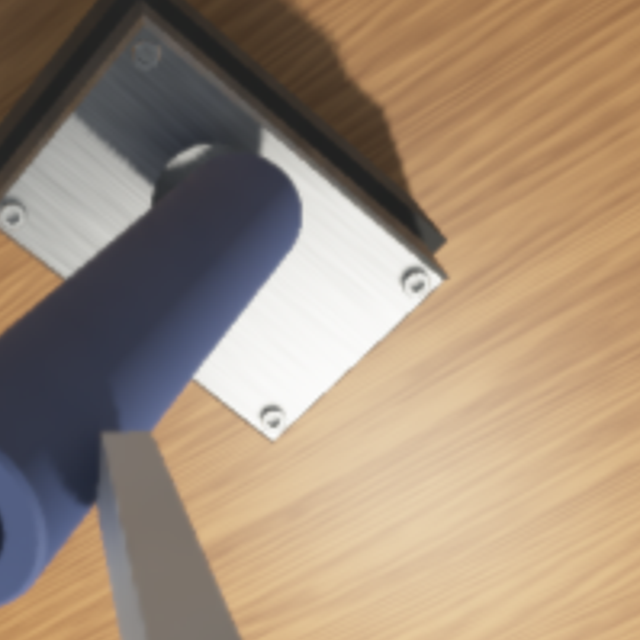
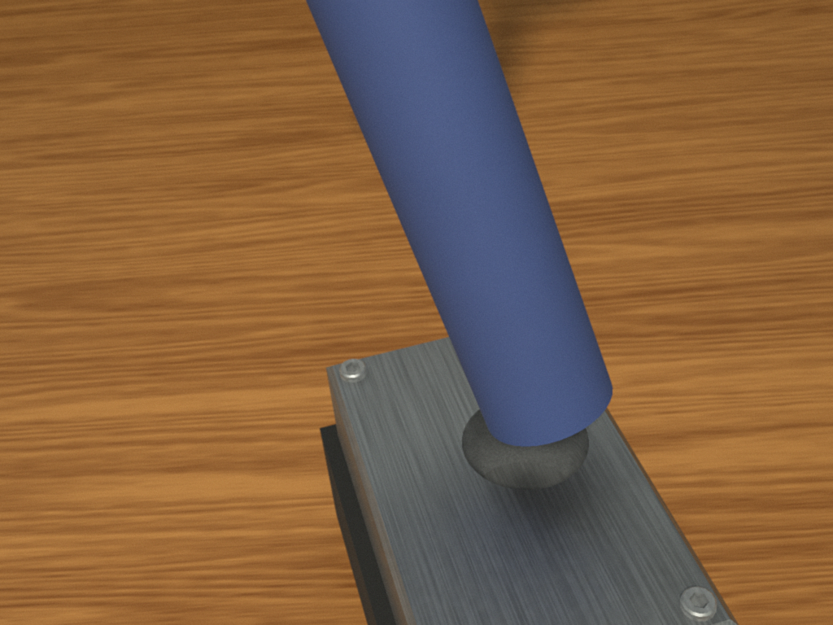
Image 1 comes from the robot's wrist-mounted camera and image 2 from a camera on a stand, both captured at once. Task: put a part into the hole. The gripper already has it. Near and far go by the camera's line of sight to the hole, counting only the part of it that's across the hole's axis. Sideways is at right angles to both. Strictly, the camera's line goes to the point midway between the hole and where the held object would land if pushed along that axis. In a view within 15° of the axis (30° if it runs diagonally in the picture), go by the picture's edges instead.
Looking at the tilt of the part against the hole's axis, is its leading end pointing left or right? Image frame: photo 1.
right
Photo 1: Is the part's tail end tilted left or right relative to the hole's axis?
left
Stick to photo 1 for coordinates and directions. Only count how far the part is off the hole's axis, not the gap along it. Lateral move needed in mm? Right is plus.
-4.9 mm
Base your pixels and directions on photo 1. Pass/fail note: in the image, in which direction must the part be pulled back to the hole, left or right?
Left
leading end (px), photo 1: (239, 214)
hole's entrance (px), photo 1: (211, 203)
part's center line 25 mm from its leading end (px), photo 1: (205, 250)
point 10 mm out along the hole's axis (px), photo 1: (215, 217)
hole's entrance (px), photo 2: (524, 440)
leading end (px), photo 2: (548, 403)
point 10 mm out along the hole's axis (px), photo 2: (524, 407)
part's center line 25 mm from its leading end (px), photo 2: (508, 299)
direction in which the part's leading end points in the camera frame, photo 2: [0.36, 0.83, 0.43]
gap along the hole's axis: 1.22 cm
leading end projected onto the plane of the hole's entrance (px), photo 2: (547, 444)
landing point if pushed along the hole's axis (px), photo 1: (233, 197)
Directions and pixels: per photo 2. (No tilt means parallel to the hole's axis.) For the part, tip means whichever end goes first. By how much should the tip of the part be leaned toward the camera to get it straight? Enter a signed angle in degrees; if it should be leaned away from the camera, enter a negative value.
-11°
